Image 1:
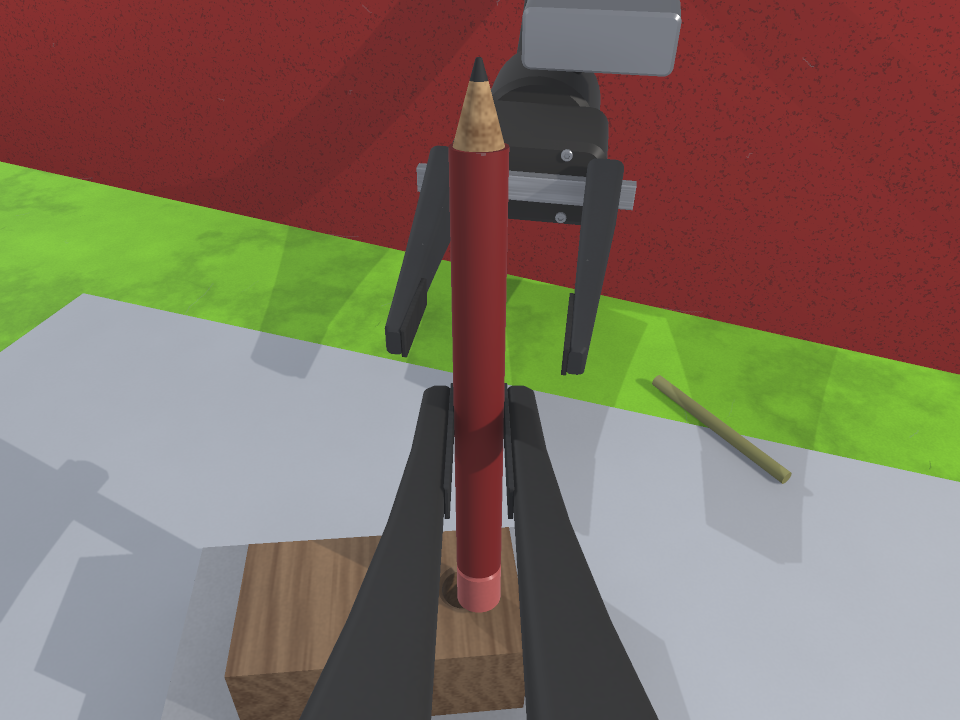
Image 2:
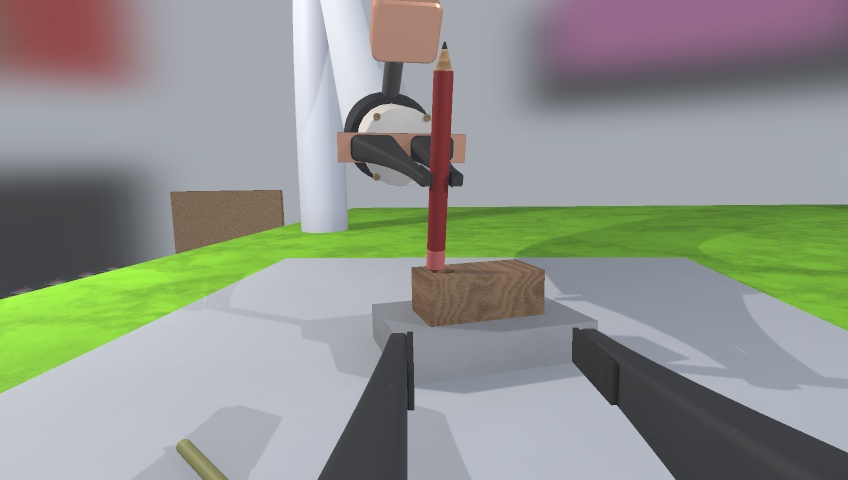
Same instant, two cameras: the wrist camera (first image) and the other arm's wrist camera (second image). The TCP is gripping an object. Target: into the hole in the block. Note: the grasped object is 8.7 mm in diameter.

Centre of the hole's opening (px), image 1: (463, 586)
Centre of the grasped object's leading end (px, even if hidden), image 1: (478, 599)
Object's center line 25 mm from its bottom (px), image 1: (478, 503)
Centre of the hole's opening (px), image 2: (443, 271)
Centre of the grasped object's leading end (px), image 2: (435, 269)
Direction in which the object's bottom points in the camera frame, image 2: [-0.03, 0.96, 0.29]
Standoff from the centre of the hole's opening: 1 mm
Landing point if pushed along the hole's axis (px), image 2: (435, 270)
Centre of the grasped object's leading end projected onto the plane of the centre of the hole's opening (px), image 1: (478, 601)

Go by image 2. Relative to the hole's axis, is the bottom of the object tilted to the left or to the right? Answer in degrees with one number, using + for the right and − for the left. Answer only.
-3

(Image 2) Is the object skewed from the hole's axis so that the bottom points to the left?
Yes

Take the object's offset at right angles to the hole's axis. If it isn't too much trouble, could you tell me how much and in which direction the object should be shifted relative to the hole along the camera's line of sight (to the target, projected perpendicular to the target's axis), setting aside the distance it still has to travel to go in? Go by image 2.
3 mm toward the camera

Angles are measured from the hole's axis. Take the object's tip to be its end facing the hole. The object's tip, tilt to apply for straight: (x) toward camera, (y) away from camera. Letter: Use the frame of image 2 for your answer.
x

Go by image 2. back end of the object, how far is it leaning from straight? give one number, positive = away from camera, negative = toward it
-8°

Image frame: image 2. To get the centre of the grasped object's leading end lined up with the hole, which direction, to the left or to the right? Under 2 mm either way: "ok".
Right

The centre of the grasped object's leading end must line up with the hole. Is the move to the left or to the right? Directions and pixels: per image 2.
Right

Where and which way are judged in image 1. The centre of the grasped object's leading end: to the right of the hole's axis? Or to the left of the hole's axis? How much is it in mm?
3 mm right

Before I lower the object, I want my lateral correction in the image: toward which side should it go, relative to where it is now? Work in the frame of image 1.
The left.
